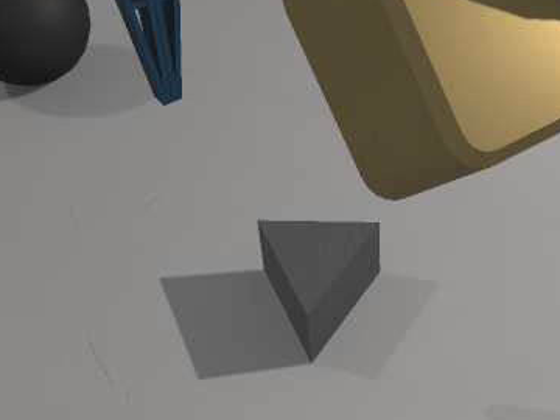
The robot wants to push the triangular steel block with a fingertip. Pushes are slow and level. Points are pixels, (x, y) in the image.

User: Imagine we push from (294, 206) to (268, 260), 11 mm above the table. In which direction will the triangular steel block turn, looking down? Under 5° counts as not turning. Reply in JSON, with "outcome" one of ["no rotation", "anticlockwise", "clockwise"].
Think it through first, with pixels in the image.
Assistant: In the image, it goes mostly down.
The center of mass is at (316, 275).
The push's line passes left of the center of mass.
Pushing down, left of the center of mass, turns it counterclockwise.
Answer: {"outcome": "anticlockwise"}
